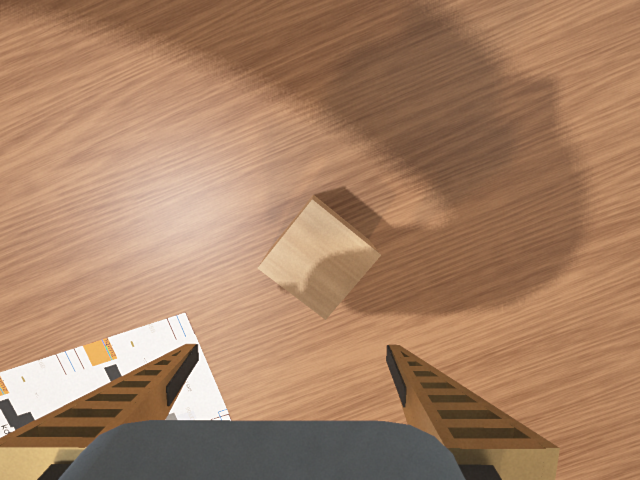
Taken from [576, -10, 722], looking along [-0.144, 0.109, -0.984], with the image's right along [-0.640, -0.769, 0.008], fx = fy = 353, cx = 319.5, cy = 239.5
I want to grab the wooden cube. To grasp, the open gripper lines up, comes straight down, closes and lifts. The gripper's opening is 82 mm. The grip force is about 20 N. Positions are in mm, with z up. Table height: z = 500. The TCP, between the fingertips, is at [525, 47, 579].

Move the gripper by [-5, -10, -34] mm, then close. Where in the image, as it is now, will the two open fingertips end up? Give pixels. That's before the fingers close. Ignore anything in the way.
[239, 315] and [393, 316]

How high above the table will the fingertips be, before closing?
45 mm

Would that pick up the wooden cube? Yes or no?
No

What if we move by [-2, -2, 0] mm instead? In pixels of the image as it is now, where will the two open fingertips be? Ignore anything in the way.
[206, 353] and [393, 354]

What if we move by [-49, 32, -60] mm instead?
[246, 391] and [375, 392]

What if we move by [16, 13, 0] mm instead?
[153, 343] and [341, 344]

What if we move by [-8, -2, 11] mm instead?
[207, 376] and [407, 377]

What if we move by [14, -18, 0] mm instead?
[207, 303] and [399, 304]

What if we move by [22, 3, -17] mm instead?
[174, 305] and [346, 307]

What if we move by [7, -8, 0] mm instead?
[201, 329] and [391, 330]

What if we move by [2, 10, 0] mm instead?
[179, 362] and [366, 363]
